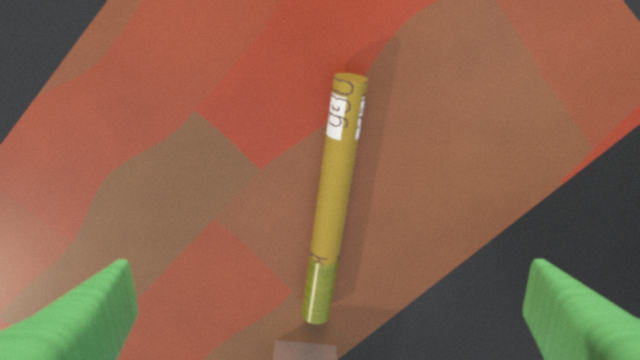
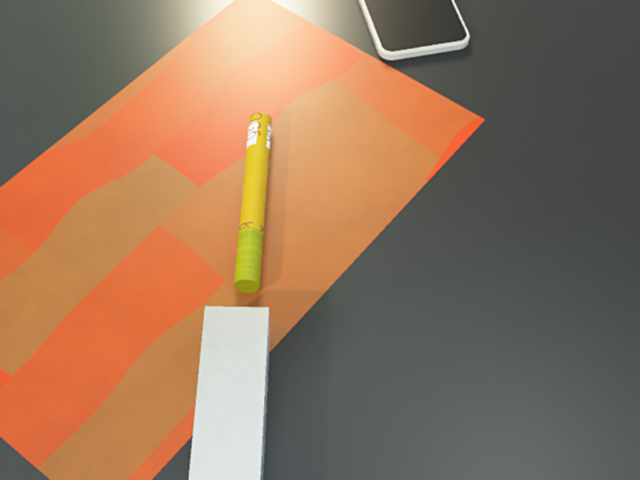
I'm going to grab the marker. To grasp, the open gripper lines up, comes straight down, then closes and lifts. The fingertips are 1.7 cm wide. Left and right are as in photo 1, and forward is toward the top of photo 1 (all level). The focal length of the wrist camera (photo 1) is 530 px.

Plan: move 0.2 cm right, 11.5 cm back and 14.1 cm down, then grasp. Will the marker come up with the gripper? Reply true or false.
true

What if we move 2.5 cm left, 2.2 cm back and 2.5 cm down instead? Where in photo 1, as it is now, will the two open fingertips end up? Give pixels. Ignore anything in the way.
(91, 297) and (404, 297)

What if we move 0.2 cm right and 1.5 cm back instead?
(151, 336) and (525, 336)

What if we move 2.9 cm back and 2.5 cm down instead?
(174, 315) and (483, 315)

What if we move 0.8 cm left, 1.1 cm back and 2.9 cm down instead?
(145, 260) and (461, 259)

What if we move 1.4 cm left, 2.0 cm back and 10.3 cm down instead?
(186, 181) and (405, 181)
